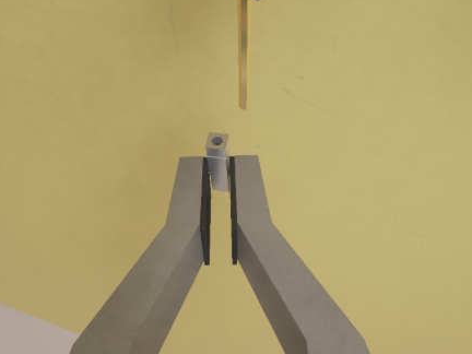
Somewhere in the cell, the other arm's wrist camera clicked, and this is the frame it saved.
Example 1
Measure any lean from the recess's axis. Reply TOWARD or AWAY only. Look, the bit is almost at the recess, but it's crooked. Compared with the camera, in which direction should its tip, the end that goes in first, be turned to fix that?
AWAY

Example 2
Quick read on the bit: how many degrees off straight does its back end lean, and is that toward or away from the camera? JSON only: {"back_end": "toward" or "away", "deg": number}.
{"back_end": "away", "deg": 4}

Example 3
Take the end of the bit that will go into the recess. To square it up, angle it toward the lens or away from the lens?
Away from the lens

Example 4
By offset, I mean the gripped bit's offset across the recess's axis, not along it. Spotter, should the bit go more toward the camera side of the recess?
Yes

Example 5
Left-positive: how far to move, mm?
10 mm
